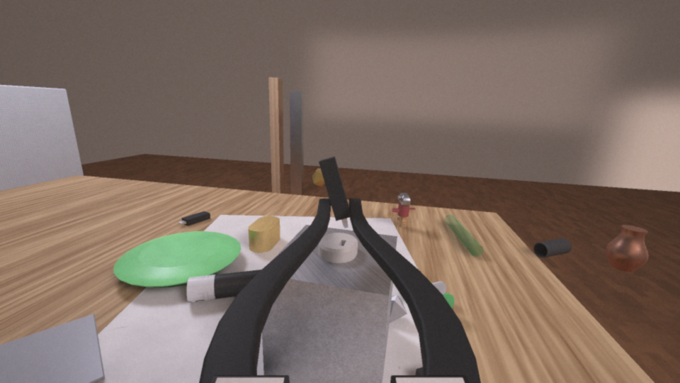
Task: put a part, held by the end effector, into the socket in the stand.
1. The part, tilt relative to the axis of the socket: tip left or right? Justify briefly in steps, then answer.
Tip at [346, 226]
30 mm back along its center line: [331, 172]
If it were straight, that would be at [348, 171]
The difference has a component of 17.7 px left
At about 1.94 px/mm, that's 17.7 / 1.94 = 9.1 mm
Its back end leans asin(9.1 / 30) = 18° that way, so its tip points right
=> right
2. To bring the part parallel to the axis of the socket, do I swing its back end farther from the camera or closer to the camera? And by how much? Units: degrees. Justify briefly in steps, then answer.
If it were straight, the part would be seen about 68° from end-on
It's seen about 74° from end-on
Its back end leans 74 - 68 = 6° farther from the camera, so its tip points closer to the camera
=> closer, 6°
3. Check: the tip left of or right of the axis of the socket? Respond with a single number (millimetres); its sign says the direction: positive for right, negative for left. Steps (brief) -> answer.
Tip at [346, 226], socket at [342, 242]
Gap along the axis ≈ 9.2 mm
Pushed straight in, it lands at [345, 242]
Its miss has a component of 3.2 px right
Scale that way ≈ 1.84 px/mm
Offset = 3.2 / 1.84 = 1.7 mm
=> 1.7
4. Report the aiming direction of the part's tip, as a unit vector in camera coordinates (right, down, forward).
[0.27, 0.95, 0.16]
